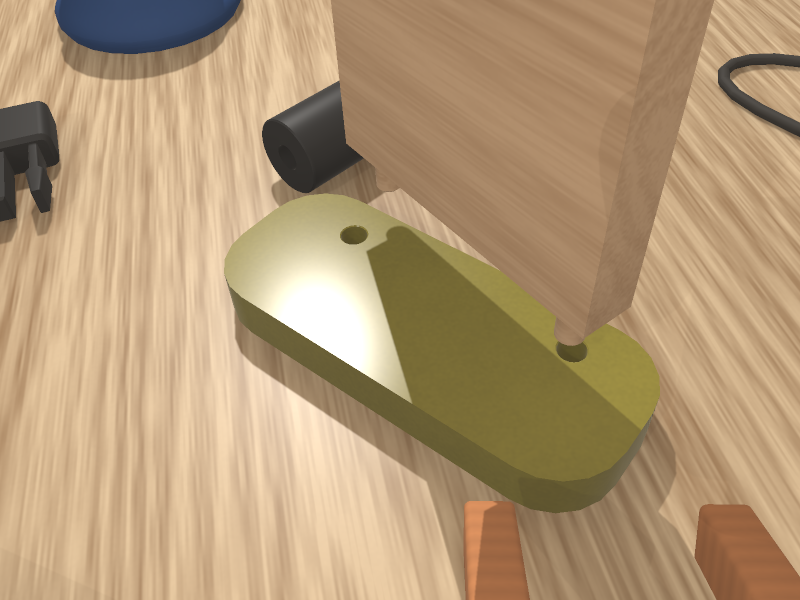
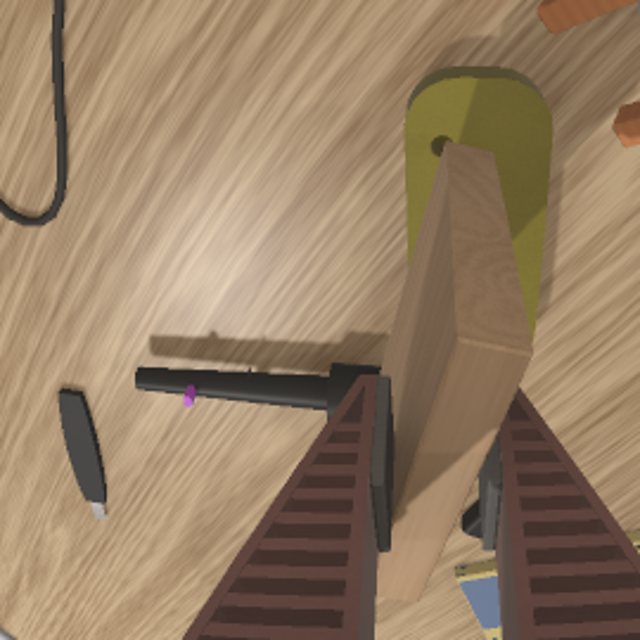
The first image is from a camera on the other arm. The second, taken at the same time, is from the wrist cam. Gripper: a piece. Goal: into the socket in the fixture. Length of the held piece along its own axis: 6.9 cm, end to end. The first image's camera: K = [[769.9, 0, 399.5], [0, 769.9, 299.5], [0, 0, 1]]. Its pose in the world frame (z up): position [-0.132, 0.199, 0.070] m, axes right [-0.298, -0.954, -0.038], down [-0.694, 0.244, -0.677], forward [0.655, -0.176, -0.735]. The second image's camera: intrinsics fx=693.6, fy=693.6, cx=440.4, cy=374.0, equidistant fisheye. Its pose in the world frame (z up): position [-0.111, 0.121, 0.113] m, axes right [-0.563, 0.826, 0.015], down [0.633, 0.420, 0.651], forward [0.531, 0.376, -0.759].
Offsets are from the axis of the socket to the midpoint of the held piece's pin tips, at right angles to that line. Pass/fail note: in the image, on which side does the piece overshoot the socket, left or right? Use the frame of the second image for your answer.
Left
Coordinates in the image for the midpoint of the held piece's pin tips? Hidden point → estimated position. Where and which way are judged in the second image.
(431, 249)
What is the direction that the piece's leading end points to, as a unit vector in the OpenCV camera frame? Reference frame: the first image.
[0.04, 0.68, 0.74]
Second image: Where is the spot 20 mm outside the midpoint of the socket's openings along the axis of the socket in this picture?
(444, 287)
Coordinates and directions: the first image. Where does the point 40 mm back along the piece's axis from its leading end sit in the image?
(479, 25)
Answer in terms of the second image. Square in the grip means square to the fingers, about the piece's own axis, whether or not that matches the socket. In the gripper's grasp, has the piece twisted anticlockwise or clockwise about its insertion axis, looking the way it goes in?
Clockwise
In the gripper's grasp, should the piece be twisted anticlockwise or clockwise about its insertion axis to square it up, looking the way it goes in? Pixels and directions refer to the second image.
Anticlockwise
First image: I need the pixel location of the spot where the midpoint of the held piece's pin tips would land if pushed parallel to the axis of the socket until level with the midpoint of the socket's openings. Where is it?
(469, 282)
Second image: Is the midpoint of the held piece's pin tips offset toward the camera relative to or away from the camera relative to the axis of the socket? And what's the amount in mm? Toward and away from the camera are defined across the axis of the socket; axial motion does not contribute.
Toward, 1 mm
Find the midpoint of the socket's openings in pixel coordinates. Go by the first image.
(454, 287)
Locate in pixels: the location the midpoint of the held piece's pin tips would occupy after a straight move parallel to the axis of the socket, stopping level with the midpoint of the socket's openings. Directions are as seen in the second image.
(431, 234)
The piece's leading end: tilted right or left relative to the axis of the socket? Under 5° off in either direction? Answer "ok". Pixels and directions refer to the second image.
ok
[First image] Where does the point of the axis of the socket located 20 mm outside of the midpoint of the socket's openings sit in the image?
(456, 196)
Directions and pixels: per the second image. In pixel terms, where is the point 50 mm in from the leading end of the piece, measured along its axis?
(432, 407)
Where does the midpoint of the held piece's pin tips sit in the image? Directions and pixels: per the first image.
(470, 253)
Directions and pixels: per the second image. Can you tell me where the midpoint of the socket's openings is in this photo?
(442, 238)
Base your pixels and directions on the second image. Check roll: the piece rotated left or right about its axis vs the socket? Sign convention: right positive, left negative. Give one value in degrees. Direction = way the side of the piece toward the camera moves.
15
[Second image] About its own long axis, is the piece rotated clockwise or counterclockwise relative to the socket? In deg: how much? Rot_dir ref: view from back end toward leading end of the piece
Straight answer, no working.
Clockwise, 15°
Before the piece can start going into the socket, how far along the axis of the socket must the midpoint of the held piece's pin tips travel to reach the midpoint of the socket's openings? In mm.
7 mm
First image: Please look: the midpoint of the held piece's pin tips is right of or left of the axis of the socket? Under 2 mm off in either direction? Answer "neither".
Right
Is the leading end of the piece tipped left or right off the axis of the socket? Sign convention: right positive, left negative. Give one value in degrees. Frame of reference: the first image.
0
